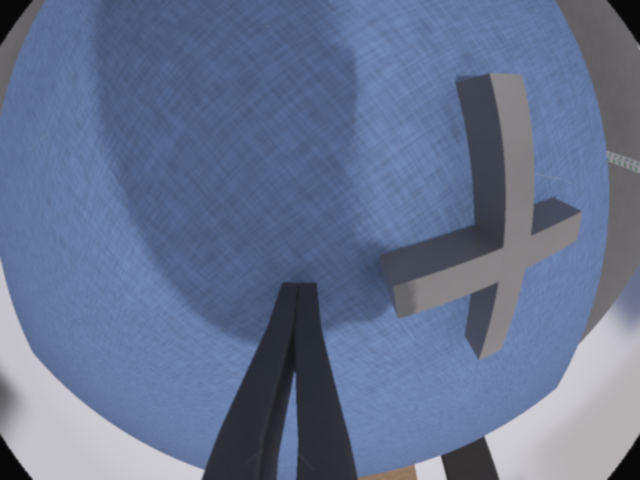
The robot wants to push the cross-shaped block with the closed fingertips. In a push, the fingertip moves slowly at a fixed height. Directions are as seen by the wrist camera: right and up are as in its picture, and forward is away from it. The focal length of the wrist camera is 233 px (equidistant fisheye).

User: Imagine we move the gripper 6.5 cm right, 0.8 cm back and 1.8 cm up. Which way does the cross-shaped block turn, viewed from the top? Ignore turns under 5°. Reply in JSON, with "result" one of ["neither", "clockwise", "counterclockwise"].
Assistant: {"result": "neither"}
